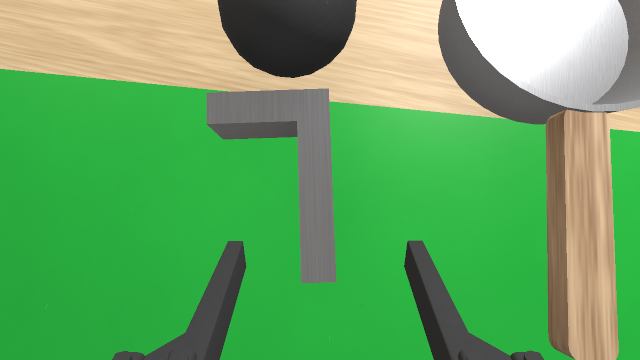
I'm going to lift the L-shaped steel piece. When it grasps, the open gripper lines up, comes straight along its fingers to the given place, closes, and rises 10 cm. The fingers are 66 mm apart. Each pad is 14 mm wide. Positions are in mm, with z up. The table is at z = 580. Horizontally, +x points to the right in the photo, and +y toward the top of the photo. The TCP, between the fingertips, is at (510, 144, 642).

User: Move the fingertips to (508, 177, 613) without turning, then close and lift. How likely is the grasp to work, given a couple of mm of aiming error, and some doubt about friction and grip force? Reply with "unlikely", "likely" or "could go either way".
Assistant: could go either way
